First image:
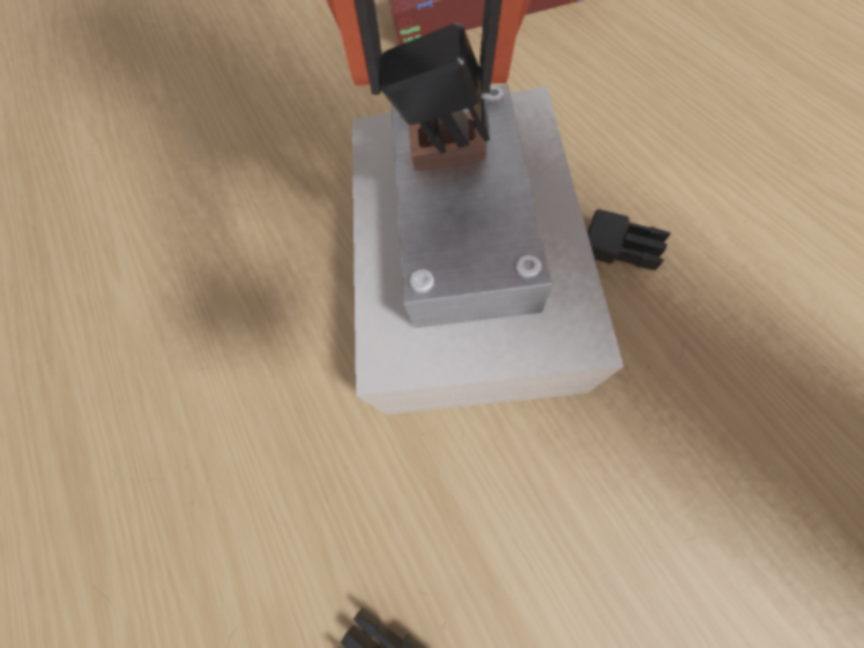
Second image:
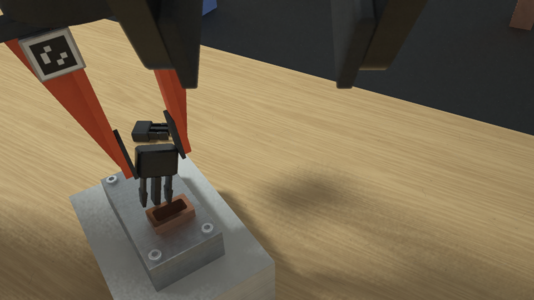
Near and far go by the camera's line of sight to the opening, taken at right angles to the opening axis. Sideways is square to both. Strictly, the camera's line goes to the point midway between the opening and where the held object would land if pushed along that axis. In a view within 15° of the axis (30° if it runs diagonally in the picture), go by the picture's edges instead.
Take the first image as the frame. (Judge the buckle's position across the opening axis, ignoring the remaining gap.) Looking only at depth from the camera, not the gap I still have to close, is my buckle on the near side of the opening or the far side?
It's on the near side.
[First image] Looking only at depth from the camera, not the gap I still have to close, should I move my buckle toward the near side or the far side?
Toward the far side.
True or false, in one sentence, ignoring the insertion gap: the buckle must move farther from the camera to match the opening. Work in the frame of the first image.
True, it must move farther from the camera.
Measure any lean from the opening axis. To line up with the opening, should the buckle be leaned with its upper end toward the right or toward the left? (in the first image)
Its upper end should be leaned toward the right.
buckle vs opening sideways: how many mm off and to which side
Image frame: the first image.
5.0 mm, right
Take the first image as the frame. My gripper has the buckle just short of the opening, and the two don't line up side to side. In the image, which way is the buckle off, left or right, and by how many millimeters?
Right, 5.0 mm
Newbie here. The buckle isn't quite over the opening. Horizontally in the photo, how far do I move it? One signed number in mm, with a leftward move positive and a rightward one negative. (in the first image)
+5.0 mm
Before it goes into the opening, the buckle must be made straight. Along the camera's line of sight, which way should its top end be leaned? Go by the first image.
Away from the camera
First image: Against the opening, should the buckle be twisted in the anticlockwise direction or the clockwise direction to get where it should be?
anticlockwise
